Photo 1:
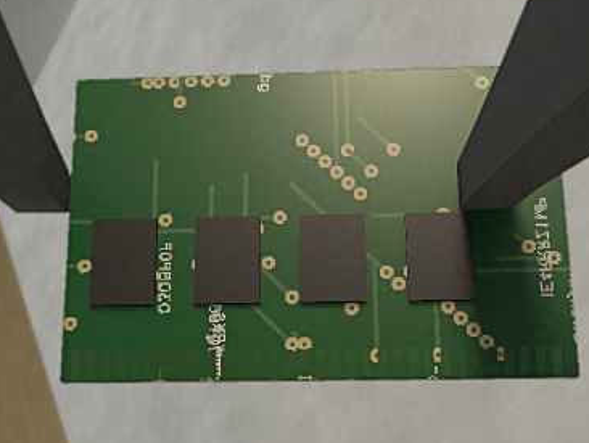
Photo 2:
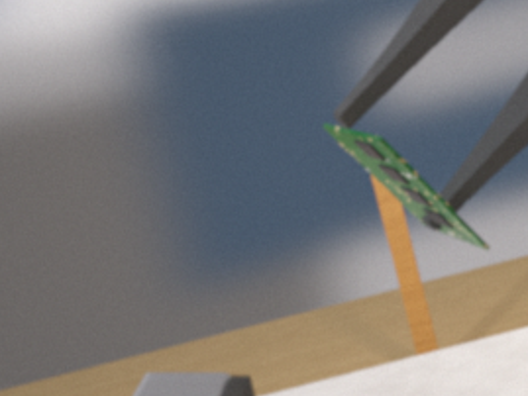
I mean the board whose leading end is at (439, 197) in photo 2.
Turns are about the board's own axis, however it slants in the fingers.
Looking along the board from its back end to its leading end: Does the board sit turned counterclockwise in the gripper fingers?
no
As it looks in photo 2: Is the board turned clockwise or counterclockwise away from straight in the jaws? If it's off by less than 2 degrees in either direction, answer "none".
counterclockwise
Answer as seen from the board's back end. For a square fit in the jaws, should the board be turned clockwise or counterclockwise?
counterclockwise
